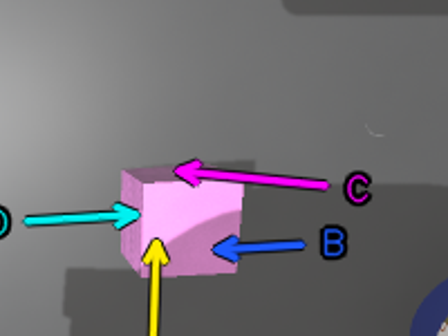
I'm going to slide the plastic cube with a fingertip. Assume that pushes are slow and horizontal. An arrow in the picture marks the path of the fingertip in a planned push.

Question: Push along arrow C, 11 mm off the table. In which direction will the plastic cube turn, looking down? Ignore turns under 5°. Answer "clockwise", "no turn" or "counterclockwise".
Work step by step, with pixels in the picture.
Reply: The push goes from [325, 185] to [179, 171].
In the picture, it goes mostly left.
The center of mass is at [176, 218]. Projected to the push's height, it's at [171, 215].
The push's line passes above the center of mass.
Pushing left, above the center of mass, turns it counterclockwise.
Answer: counterclockwise
